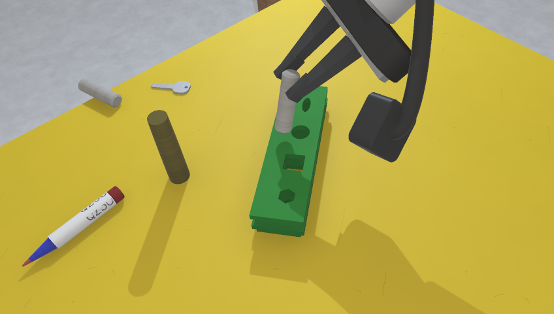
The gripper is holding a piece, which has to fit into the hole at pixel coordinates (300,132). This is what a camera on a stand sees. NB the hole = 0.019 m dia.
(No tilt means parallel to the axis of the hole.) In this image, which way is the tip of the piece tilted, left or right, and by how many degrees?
Left, 11.0 degrees

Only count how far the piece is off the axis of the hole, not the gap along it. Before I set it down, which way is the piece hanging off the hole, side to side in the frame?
Left

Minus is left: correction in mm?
17.6 mm

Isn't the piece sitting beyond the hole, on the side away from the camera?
No

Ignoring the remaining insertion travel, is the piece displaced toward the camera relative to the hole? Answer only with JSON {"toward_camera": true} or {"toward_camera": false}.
{"toward_camera": true}

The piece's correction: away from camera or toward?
Away from the camera.

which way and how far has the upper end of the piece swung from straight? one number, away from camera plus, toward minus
+15.1°

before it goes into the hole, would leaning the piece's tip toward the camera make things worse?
yes
